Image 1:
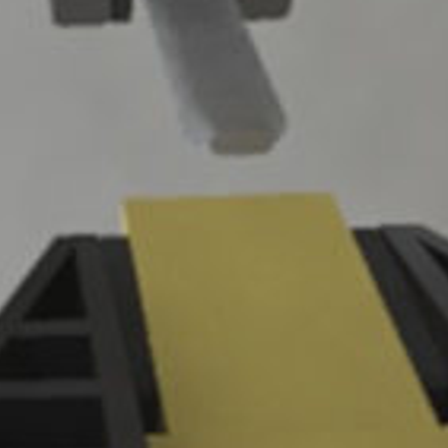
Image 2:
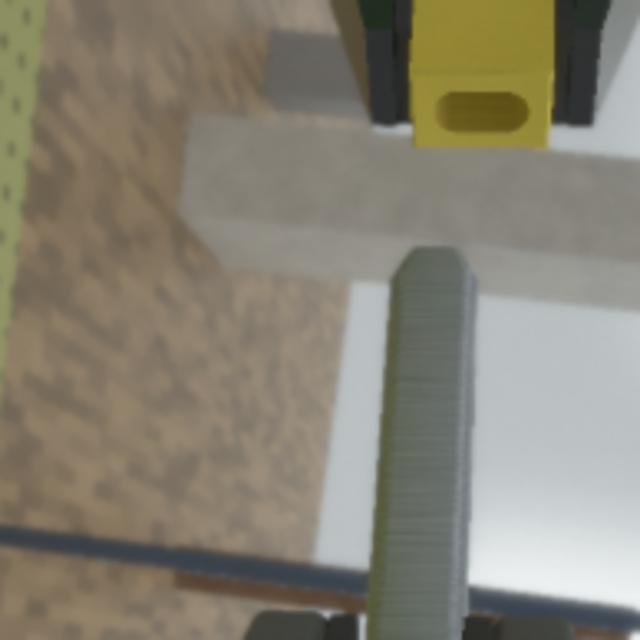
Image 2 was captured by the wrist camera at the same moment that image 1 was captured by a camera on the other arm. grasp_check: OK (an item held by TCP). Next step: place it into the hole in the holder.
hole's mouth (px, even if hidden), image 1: (225, 254)
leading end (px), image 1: (241, 143)
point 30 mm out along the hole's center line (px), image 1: (180, 107)
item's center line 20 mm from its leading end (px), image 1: (211, 62)
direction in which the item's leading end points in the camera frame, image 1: [0.00, 0.38, -0.93]
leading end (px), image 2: (435, 254)
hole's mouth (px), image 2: (481, 112)
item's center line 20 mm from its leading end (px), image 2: (427, 411)
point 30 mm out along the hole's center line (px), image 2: (473, 327)
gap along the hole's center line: 21 mm
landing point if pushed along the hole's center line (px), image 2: (443, 110)
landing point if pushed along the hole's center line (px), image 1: (280, 249)

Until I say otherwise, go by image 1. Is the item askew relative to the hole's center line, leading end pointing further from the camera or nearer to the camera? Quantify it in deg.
0°

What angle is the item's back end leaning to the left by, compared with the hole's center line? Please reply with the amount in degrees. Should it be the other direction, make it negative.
0

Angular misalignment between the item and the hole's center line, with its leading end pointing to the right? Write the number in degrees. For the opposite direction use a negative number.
0

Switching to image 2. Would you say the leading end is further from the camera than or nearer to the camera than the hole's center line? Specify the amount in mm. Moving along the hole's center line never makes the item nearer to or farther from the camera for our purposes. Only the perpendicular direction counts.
0 mm
